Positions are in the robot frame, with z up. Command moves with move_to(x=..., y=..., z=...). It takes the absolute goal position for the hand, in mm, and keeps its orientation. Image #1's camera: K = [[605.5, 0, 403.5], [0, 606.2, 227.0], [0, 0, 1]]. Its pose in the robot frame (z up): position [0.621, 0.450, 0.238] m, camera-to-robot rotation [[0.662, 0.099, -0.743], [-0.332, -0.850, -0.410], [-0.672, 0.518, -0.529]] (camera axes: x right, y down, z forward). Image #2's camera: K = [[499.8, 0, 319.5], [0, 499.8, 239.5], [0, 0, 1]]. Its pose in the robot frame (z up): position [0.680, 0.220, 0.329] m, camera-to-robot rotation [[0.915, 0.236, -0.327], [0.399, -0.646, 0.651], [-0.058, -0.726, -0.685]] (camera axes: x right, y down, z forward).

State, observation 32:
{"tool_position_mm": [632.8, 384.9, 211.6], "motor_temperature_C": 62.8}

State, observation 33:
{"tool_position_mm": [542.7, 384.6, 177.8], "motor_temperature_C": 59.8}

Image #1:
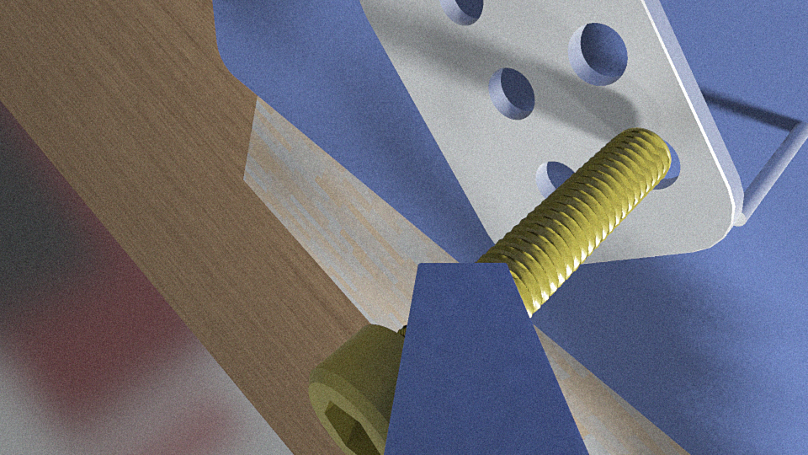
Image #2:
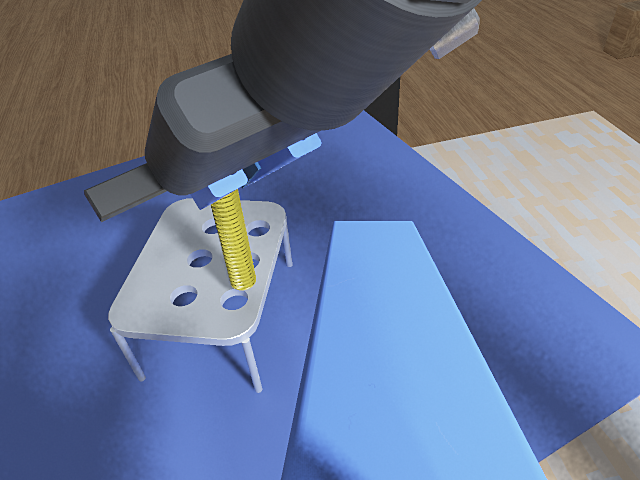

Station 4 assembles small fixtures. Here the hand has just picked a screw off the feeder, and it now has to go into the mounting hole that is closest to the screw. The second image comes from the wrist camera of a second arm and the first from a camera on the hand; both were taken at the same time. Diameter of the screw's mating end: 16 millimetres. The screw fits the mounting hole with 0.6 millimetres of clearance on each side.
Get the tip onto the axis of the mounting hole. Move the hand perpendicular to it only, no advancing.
move_to(x=538.5, y=377.0, z=177.8)
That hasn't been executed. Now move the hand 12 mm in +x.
move_to(x=554.7, y=384.6, z=177.8)
